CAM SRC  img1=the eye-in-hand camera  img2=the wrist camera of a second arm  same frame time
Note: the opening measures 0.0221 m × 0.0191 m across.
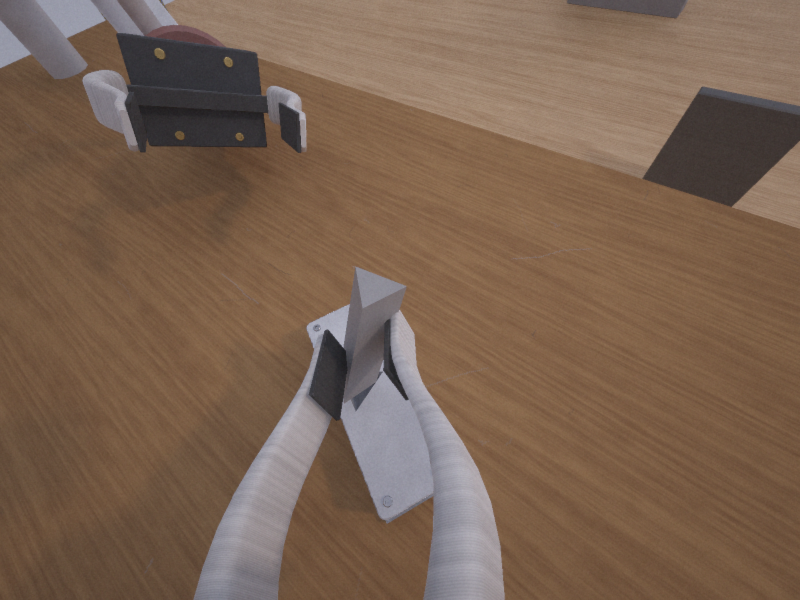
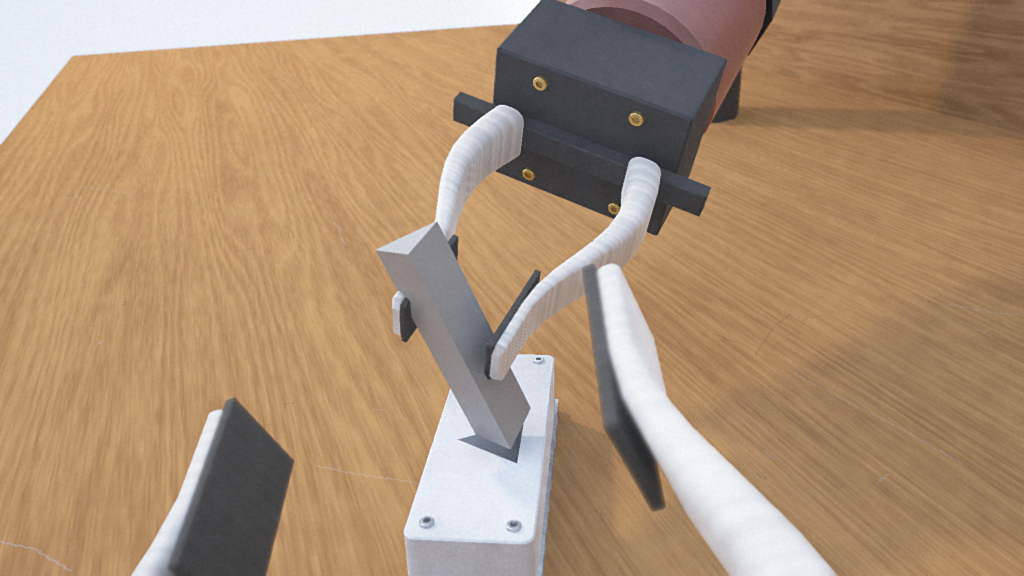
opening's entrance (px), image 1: (359, 384)
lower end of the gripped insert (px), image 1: (353, 383)
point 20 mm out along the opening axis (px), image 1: (349, 370)
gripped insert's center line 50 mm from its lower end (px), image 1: (368, 315)
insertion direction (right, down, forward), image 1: [0.10, 0.51, 0.86]
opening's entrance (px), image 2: (499, 440)
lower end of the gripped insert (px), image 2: (505, 430)
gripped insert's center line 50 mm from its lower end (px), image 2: (431, 288)
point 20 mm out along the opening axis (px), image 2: (496, 382)
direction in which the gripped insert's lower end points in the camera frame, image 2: [0.40, 0.83, 0.38]
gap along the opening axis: 0.0038 m
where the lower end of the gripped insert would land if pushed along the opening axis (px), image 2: (505, 441)
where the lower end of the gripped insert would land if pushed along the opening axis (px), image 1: (355, 386)
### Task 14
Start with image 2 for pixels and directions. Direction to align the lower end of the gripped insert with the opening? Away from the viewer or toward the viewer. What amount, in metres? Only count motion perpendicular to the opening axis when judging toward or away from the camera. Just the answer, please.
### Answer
away, 0.0002 m
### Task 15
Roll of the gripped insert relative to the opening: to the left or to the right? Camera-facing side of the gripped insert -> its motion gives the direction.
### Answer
left
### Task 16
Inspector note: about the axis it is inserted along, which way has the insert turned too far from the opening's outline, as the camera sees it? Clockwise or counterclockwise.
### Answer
clockwise
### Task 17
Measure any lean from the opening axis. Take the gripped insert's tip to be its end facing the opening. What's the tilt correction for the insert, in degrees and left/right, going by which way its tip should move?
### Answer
22° left
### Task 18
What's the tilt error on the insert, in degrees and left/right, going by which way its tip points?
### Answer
22° right
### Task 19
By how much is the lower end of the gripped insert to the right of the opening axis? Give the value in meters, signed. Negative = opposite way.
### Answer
+0.0019
